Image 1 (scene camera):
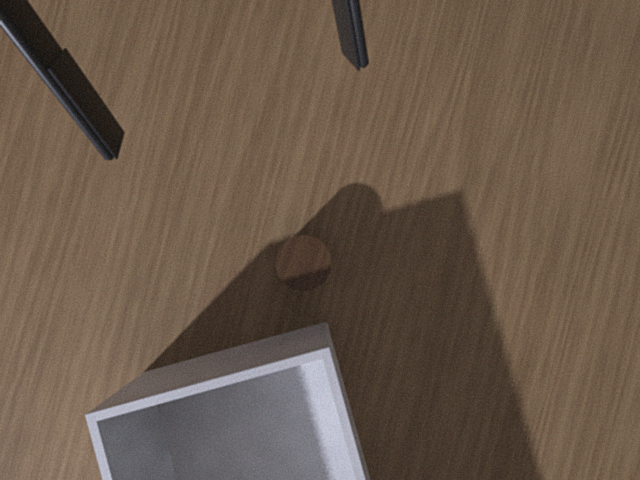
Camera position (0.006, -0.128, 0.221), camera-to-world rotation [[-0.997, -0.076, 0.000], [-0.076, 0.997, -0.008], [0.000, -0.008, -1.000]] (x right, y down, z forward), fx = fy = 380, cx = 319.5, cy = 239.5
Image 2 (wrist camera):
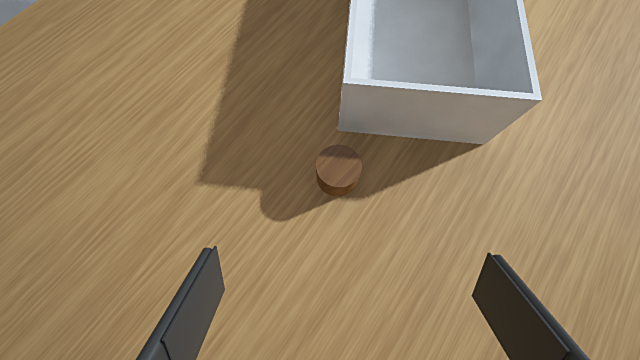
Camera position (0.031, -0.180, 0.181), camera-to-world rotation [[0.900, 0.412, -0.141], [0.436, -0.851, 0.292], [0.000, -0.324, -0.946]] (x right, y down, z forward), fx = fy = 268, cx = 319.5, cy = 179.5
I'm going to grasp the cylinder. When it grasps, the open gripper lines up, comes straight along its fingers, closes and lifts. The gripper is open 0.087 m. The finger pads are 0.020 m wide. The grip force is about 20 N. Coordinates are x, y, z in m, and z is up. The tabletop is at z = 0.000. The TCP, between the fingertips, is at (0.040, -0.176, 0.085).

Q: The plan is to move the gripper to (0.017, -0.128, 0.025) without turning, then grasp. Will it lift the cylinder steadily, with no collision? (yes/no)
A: no
